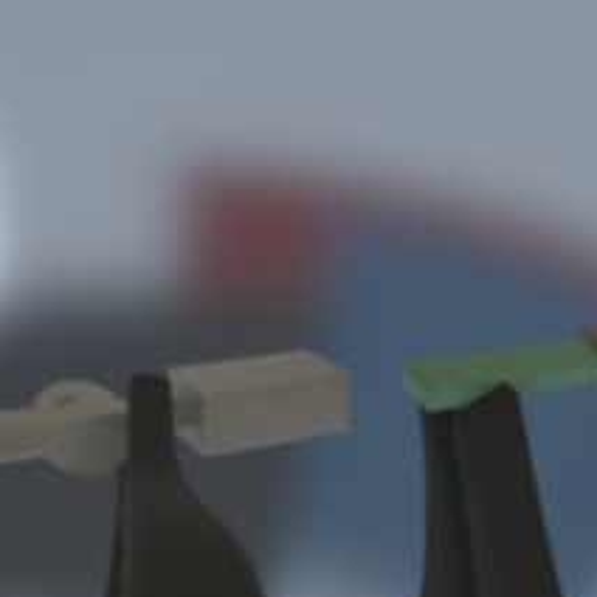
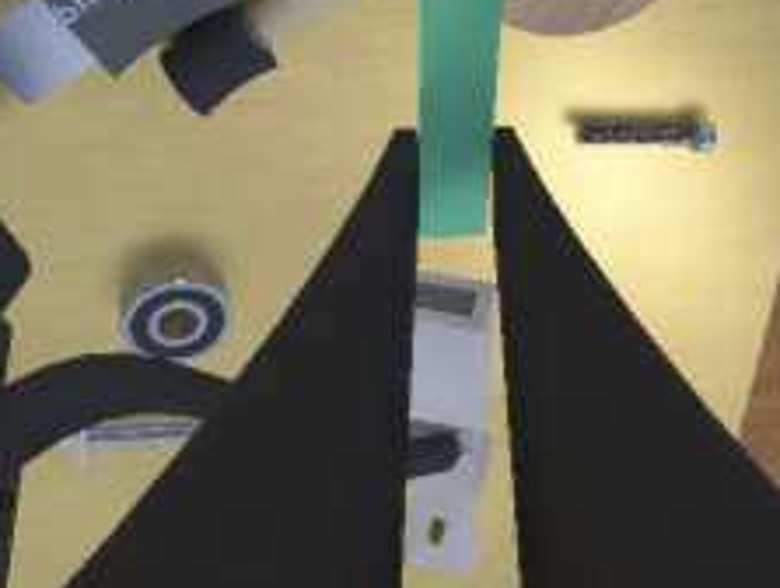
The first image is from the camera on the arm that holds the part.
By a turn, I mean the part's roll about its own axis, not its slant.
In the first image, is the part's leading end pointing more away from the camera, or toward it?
Away

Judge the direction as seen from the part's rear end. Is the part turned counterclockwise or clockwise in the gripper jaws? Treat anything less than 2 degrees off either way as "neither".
Counterclockwise
